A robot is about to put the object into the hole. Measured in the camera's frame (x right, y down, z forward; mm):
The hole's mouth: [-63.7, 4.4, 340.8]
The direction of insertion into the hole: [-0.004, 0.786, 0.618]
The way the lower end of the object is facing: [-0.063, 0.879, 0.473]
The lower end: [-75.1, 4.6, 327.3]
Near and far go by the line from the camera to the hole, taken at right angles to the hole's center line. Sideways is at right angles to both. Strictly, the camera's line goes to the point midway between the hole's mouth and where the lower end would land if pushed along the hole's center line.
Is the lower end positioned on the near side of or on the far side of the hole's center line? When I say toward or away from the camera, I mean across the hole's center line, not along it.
Near side
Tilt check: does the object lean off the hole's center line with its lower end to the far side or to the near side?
Near side
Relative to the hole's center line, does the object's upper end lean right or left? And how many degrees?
6 degrees right
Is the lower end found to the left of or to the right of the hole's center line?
Left
